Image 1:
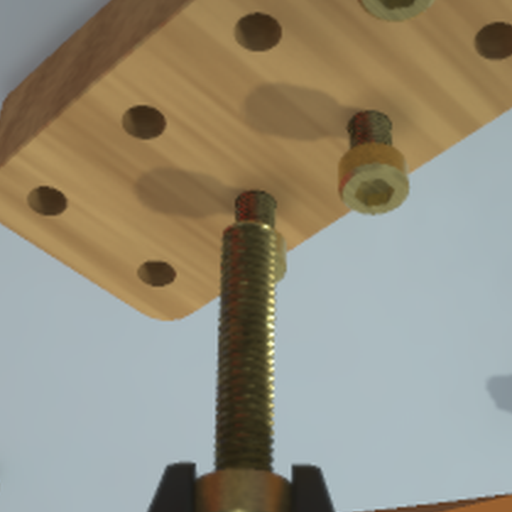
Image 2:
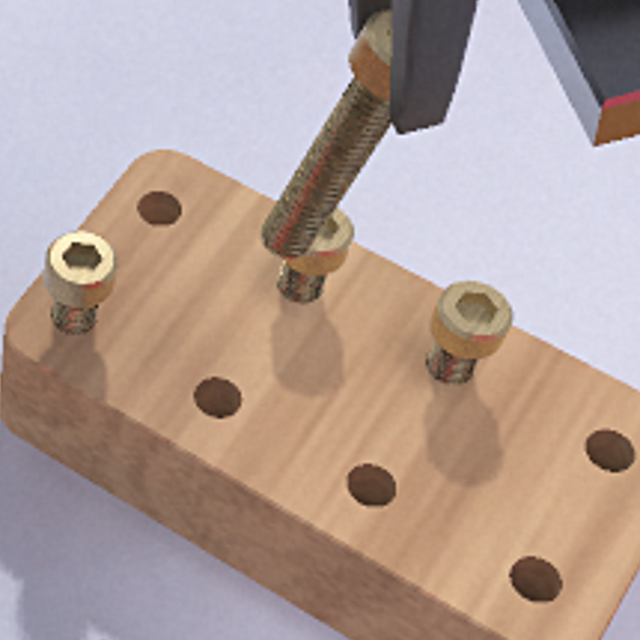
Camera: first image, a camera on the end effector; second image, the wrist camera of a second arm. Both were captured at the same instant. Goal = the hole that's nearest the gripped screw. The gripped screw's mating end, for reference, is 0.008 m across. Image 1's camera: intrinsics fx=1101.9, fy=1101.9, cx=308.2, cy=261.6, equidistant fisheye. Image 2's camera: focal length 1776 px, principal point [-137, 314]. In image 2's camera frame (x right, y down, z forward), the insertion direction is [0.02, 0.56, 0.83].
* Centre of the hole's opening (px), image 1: [257, 32]
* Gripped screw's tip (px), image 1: [249, 233]
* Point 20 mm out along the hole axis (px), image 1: [254, 106]
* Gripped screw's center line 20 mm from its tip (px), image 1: [245, 360]
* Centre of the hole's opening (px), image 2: [217, 397]
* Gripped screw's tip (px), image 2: [283, 241]
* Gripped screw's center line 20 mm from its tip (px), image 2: [337, 155]
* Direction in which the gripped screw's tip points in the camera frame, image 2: [-0.21, 0.58, 0.79]
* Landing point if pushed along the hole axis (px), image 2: [238, 395]
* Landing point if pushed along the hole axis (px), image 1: [257, 49]
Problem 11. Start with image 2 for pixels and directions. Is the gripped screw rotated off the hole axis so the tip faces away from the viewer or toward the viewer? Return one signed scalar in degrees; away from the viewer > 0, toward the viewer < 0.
-7
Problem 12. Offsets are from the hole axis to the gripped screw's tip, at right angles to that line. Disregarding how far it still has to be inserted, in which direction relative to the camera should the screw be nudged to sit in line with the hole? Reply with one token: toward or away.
toward
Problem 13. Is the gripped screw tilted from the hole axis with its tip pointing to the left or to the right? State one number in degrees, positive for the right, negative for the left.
-12
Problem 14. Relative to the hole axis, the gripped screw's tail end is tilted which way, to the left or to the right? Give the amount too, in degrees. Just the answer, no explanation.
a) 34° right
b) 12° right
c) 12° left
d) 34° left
b
